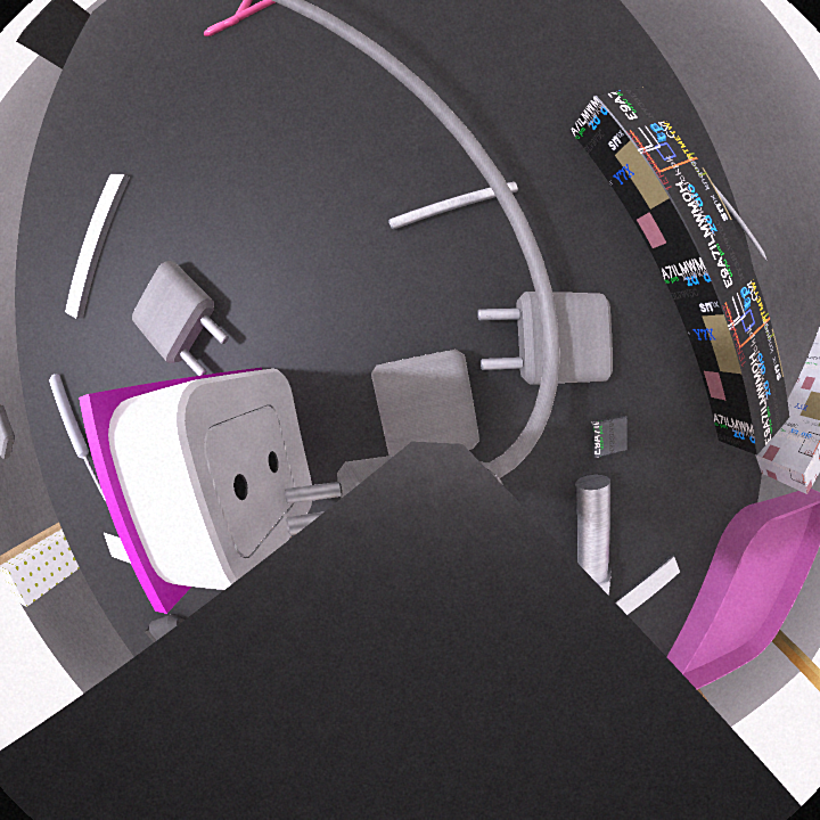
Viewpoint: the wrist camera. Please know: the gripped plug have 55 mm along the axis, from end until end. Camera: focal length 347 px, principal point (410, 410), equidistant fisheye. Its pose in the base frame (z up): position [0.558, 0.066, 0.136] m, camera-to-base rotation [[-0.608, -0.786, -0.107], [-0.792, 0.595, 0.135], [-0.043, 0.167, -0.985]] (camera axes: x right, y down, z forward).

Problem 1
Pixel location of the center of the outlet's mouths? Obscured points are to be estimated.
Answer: (258, 473)
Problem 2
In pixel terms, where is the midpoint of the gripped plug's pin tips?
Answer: (286, 509)
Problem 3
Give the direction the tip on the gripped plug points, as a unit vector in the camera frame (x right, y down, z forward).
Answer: [-0.94, 0.10, -0.34]
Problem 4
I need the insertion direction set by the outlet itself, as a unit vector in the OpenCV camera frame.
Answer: [-0.99, 0.15, 0.07]
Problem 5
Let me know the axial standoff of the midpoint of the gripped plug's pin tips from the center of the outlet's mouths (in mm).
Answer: 5 mm
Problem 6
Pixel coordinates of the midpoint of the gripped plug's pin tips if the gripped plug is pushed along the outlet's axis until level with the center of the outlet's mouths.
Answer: (271, 510)
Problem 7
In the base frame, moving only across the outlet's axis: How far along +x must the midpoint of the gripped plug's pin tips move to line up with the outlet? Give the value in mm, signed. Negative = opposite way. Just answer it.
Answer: 10
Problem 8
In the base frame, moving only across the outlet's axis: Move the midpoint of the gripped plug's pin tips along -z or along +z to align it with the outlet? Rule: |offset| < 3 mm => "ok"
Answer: ok
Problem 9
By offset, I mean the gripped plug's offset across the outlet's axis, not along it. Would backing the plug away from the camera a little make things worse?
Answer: Yes
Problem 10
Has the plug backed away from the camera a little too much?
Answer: Yes
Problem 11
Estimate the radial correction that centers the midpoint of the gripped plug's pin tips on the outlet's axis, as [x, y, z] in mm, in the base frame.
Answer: [9.5, -5.2, 0.9]
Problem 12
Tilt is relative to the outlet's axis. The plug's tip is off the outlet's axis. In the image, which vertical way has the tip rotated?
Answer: Down
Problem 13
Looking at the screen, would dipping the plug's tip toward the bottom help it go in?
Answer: No
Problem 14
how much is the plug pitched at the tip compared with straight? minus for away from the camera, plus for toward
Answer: +24°
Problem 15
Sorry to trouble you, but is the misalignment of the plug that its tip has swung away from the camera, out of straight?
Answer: No
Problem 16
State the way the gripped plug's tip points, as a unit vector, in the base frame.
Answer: [0.53, 0.75, 0.39]
